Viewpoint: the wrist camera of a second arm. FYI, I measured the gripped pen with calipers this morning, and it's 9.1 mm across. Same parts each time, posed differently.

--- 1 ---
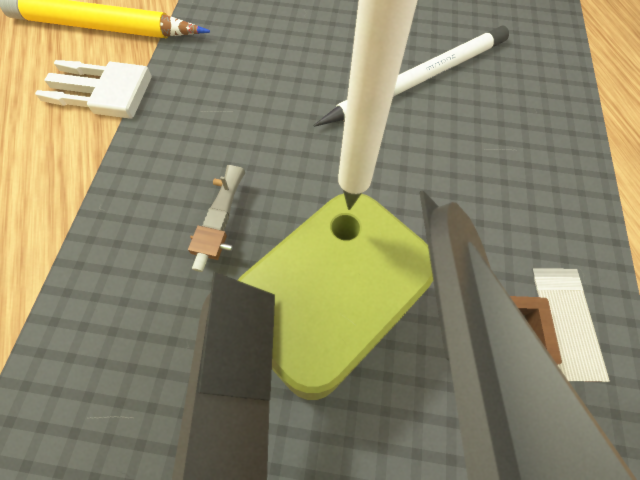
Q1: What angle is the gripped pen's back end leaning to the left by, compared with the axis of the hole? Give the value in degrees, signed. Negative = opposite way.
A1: 0

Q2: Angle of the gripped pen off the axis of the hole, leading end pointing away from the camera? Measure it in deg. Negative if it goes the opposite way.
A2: 0

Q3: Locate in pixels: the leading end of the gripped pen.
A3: (349, 208)

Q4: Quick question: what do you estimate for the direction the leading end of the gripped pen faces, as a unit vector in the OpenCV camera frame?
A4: [-0.02, 0.43, 0.90]

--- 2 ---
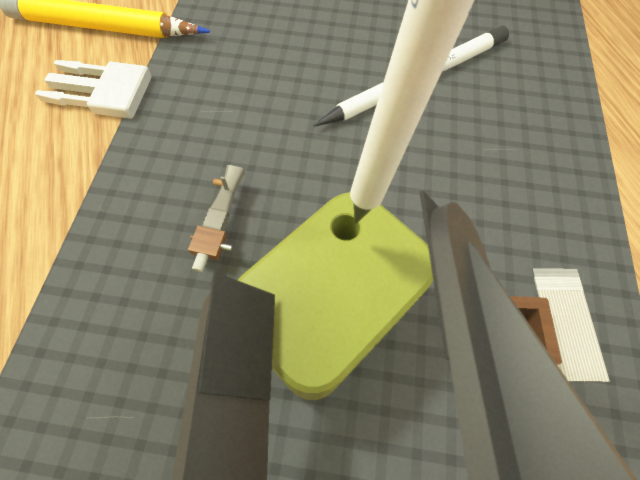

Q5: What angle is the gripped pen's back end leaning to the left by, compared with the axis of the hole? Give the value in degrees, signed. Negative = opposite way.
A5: -4

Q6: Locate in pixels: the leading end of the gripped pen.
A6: (356, 222)

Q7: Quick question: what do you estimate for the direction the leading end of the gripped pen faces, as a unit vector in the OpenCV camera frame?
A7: [-0.09, 0.42, 0.90]

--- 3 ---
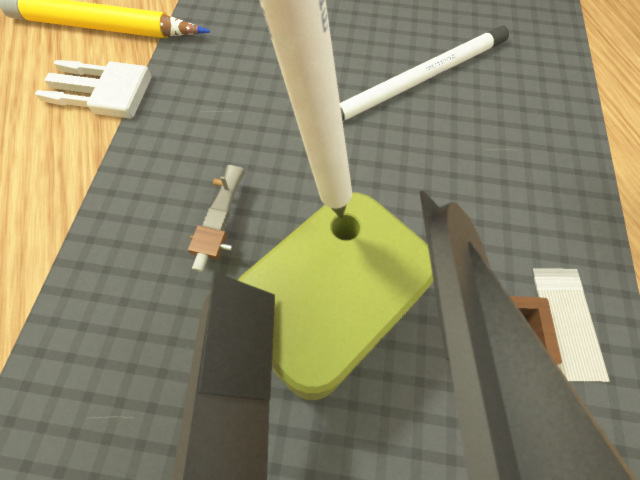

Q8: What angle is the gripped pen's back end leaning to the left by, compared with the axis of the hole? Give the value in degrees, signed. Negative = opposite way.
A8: +8

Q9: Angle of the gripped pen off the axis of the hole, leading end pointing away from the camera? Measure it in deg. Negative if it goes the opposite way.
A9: +5

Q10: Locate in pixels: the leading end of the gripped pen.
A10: (341, 217)

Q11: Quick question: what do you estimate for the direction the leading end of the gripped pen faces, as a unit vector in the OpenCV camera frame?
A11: [0.14, 0.36, 0.92]

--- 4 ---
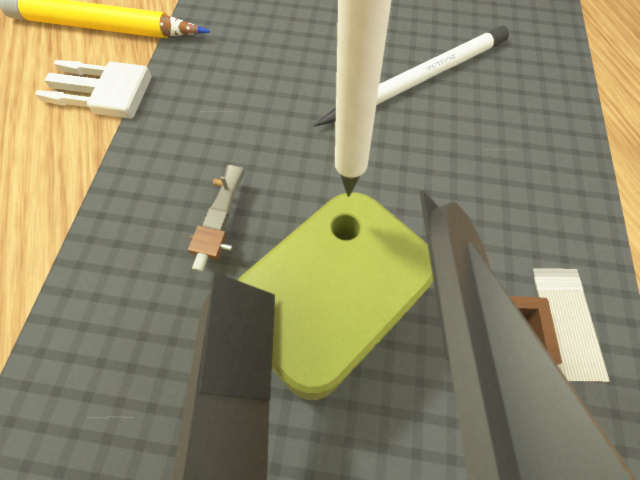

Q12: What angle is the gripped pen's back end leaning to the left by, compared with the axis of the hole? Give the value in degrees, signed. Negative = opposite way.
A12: +3

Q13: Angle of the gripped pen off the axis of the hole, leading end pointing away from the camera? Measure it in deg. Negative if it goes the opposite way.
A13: 0

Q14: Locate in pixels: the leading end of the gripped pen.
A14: (348, 195)

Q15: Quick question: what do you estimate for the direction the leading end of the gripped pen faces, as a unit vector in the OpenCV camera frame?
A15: [0.03, 0.44, 0.90]

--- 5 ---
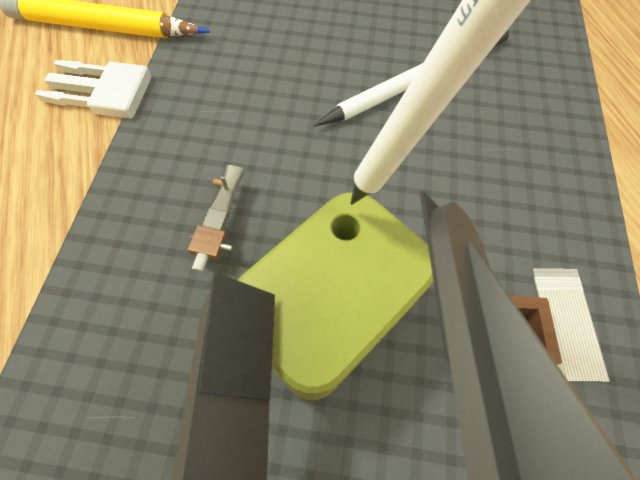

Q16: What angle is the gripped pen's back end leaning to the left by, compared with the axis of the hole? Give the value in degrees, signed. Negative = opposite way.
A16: -13

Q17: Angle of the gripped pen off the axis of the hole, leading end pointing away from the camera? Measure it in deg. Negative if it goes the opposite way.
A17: +1

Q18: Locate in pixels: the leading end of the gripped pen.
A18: (351, 203)

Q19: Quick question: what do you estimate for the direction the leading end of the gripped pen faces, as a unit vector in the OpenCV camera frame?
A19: [-0.23, 0.36, 0.90]

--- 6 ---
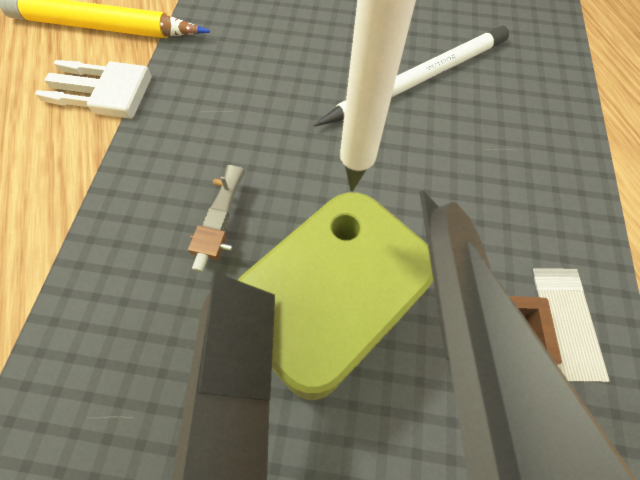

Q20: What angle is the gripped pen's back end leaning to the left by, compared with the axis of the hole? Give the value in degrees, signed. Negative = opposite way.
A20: 0

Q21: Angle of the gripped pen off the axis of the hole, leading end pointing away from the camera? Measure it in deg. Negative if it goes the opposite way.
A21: 0

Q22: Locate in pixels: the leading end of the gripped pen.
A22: (351, 190)

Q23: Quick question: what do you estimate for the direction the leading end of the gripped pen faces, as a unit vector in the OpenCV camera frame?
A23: [-0.02, 0.43, 0.90]

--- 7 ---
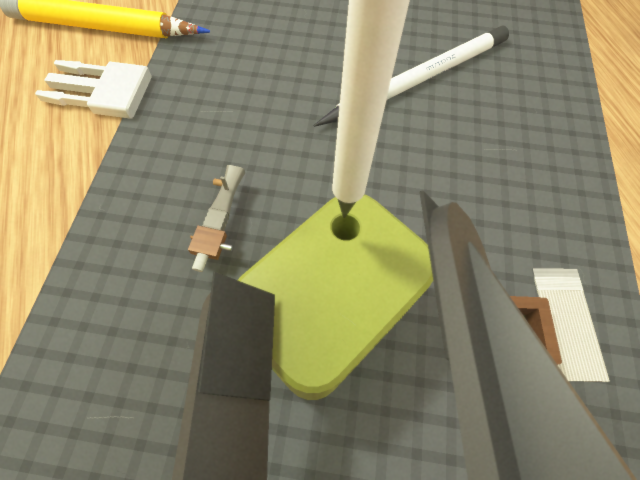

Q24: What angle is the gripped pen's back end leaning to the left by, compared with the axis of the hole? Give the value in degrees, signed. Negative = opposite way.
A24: 0

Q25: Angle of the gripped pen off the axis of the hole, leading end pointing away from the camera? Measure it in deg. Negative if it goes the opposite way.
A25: 0

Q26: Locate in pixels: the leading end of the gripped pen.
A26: (344, 216)

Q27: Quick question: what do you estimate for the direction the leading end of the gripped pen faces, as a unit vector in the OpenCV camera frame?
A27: [-0.02, 0.43, 0.90]

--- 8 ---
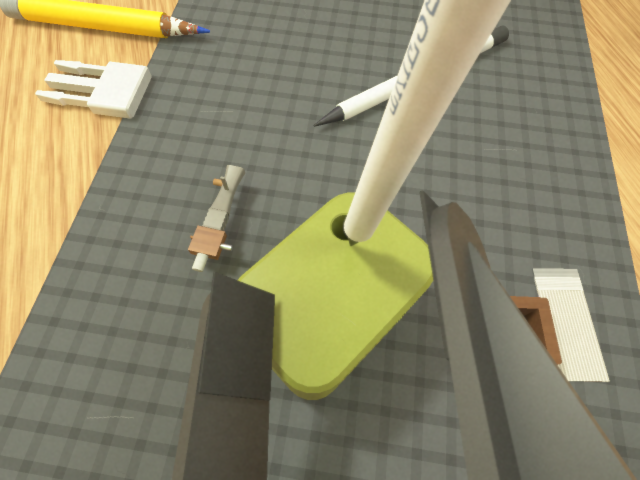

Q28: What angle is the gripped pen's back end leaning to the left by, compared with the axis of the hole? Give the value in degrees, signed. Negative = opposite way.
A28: -4

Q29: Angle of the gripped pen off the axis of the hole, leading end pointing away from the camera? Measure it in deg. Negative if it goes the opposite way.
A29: +5

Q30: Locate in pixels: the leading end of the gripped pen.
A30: (350, 245)

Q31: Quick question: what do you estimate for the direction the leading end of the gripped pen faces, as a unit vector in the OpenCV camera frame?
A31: [-0.07, 0.34, 0.94]
